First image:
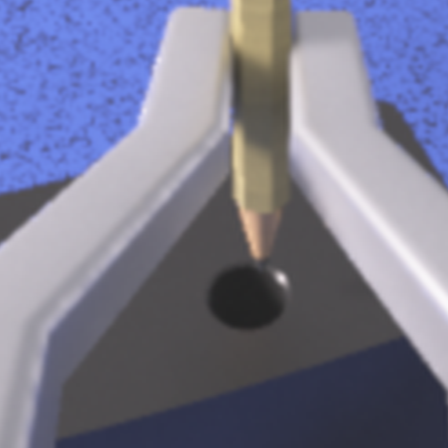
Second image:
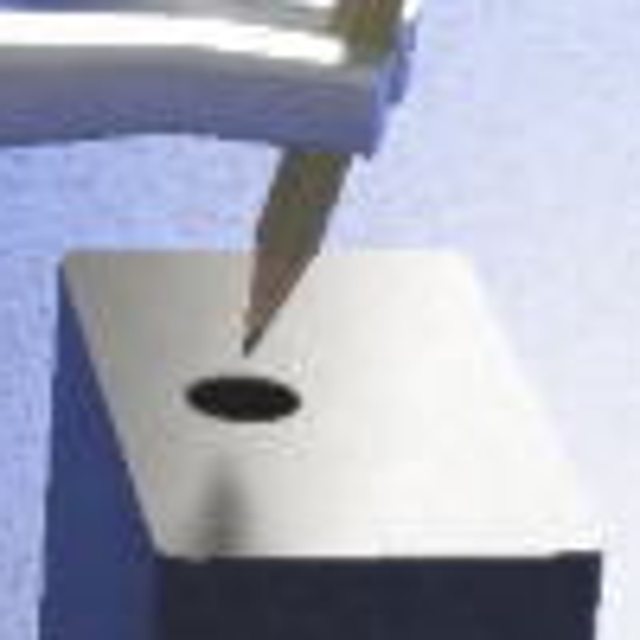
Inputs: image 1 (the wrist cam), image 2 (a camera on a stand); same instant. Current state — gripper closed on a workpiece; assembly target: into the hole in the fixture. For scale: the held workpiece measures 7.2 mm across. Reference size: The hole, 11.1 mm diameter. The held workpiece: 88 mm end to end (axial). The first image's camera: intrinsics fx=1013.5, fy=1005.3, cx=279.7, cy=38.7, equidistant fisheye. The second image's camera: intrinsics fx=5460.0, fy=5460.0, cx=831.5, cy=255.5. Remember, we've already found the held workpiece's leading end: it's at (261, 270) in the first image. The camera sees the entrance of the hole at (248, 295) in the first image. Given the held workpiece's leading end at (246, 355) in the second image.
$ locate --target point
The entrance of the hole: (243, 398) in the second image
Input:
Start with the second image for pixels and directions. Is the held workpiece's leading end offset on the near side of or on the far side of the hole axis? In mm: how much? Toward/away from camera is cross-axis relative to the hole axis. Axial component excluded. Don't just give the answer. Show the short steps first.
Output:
The second image: lower end at (246, 355), hole at (243, 398)
The first image: lower end at (261, 270), hole at (248, 295)
Let g be the gap along the axis, d the offset away from the second image's camera, and s the offset to the right in the second image
s ≈ 0.1 mm
In the second image it looks 4.4 mm out along the axis: 0.91 g + 0.41 d = 4.4
In the first image it looks 1.9 mm across the axis (right is positive): -0.99 d - 0.15 s = 1.9
Solving: g = 5.7 mm, d = -1.9 mm
So: near side, 1.9 mm

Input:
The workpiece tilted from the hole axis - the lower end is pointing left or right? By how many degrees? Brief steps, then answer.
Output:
Lower end at (246, 355)
30 mm back along its center line: (338, 94)
If it were straight, that would be at (266, 77)
The difference has a component of 72.6 px right
At about 10.16 px/mm, that's 72.6 / 10.16 = 7.1 mm
Its back end leans asin(7.1 / 30) = 14° that way, so its lower end points left
So: left, 14°
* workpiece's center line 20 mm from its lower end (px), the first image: (261, 152)
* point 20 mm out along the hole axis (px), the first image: (248, 208)
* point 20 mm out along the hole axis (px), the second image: (256, 217)
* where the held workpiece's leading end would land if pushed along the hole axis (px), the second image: (243, 406)
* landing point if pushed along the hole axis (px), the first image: (261, 293)

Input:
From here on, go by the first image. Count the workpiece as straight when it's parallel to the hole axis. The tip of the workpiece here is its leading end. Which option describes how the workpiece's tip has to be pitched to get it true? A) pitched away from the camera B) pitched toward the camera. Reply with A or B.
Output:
A

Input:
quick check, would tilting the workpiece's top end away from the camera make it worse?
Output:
yes

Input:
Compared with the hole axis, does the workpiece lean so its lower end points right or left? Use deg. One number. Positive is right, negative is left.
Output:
1
